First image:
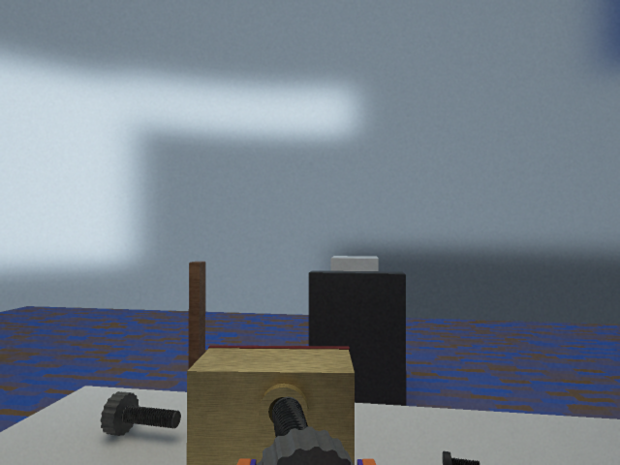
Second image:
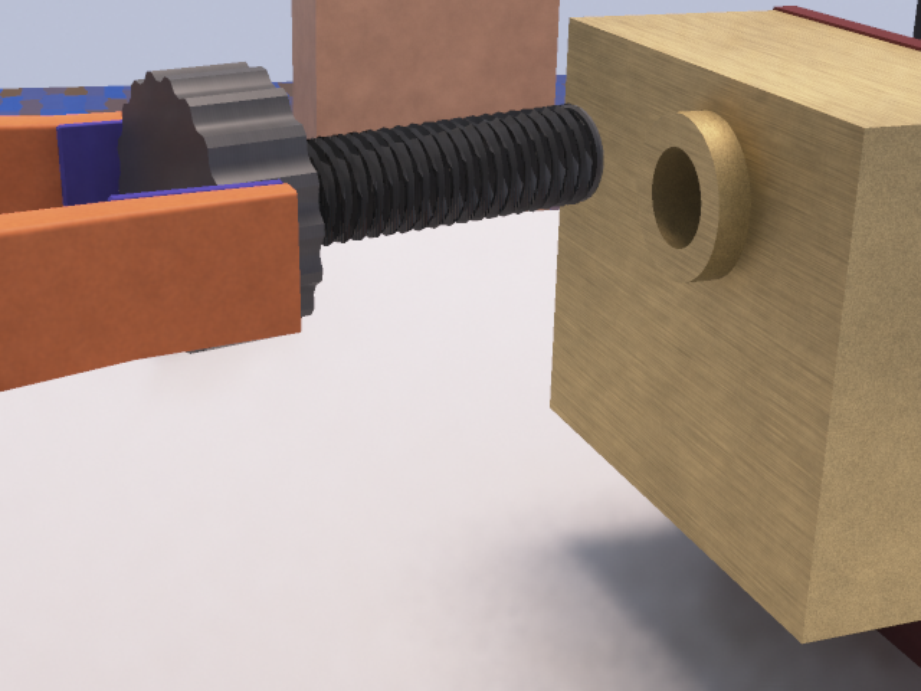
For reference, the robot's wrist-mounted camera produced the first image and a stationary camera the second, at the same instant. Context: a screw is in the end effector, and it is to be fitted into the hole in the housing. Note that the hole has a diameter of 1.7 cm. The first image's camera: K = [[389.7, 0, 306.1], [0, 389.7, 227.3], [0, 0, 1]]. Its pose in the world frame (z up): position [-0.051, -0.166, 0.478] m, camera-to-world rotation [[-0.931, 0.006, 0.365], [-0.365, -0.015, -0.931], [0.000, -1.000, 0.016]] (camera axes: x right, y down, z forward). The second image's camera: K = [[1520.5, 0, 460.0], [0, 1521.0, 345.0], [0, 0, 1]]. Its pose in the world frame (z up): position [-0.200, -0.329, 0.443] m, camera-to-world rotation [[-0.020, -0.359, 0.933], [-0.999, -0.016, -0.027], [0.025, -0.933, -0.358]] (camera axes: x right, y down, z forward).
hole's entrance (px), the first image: (283, 412)
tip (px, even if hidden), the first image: (286, 411)
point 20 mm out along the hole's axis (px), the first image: (279, 429)
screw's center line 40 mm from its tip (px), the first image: (298, 455)
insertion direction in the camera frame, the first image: [0.03, 0.02, 1.00]
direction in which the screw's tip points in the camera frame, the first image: [-0.17, 0.00, 0.99]
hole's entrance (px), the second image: (675, 198)
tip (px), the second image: (576, 153)
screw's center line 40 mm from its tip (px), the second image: (352, 186)
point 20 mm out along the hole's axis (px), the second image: (566, 207)
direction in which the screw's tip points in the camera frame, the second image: [0.85, -0.19, 0.50]
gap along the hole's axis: 20.6 mm
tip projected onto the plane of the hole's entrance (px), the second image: (691, 145)
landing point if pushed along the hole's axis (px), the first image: (289, 394)
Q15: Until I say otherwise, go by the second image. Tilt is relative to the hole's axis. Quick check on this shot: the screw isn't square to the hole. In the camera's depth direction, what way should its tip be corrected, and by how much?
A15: Toward the camera, 11°
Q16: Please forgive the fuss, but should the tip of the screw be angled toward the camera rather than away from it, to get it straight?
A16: Yes
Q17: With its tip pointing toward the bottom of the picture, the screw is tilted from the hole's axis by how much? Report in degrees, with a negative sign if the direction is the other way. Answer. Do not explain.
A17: -4
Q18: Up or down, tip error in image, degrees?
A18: Up 4°
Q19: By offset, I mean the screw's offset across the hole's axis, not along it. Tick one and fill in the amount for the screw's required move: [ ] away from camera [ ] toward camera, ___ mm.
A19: Away from camera, 6.4 mm
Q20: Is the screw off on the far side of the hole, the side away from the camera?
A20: No
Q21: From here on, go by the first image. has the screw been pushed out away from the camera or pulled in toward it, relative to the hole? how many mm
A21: pulled in toward the camera, 10.4 mm
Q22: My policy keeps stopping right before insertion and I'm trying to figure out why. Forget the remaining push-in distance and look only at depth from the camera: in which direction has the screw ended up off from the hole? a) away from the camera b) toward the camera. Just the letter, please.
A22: b
